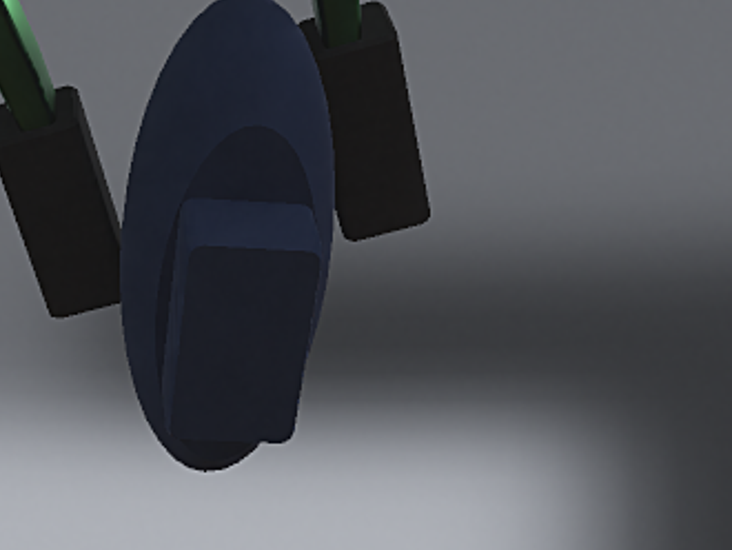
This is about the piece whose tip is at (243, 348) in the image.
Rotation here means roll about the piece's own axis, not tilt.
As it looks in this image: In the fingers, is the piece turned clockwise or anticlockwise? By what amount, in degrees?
20.2° clockwise
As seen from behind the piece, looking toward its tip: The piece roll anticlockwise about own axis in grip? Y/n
yes
